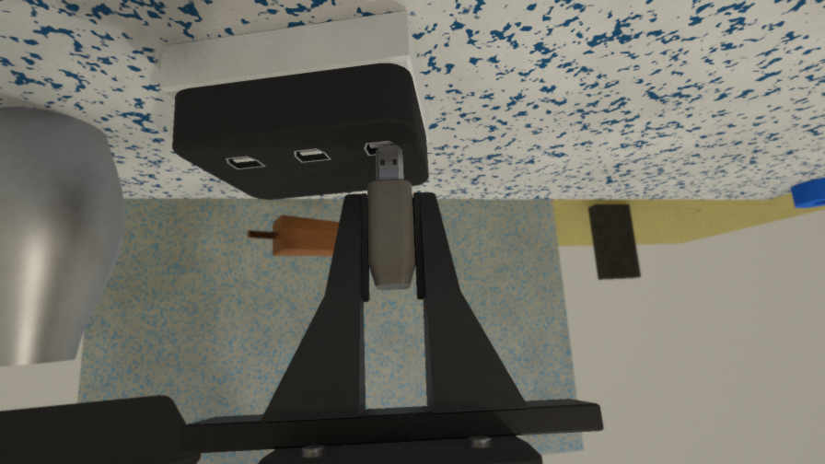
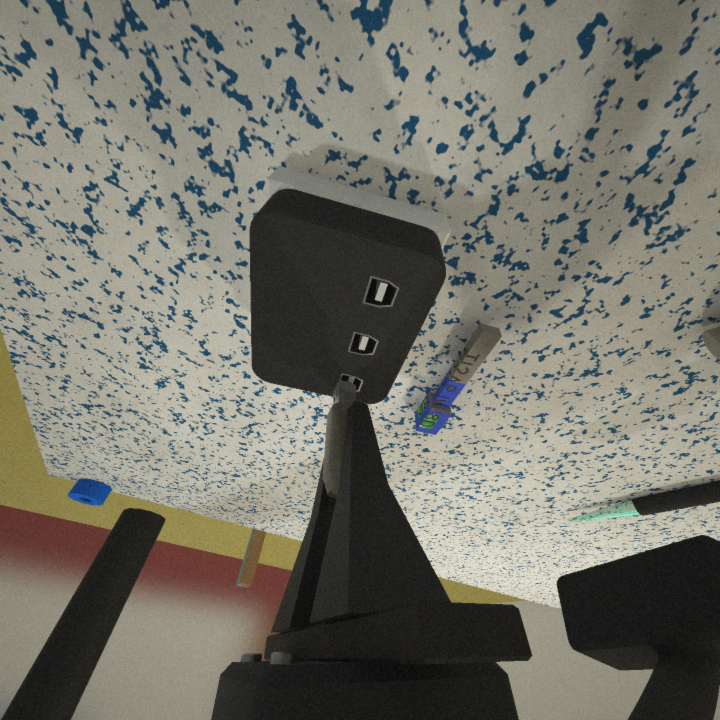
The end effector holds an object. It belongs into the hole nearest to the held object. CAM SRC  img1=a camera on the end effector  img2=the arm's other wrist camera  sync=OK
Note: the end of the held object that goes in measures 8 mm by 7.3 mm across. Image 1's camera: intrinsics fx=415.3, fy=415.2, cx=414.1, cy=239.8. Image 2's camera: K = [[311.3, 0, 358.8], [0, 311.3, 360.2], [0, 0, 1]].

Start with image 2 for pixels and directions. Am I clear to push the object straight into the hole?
Not yet. Tilt the object's rear end 6.0° left, pivoting on its tip. Turn it 6.9° counterclockwise, as seen from its rear end. Shift the object 2 mm right and 2 mm towards the camera. Then slide it straight in.
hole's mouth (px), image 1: [380, 148]
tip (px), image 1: [389, 151]
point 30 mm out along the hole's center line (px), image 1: [384, 246]
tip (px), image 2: [345, 387]
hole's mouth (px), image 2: [350, 383]
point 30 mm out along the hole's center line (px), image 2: [340, 452]
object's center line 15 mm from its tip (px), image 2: [344, 419]
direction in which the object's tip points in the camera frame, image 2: [-0.02, -0.73, 0.69]
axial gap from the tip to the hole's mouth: 1 mm
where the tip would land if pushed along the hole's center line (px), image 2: [345, 386]
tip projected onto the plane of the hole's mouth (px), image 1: [389, 149]
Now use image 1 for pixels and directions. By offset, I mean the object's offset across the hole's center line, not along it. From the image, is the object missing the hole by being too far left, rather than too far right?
No
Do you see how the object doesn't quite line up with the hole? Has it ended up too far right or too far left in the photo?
It's ended up too far right.
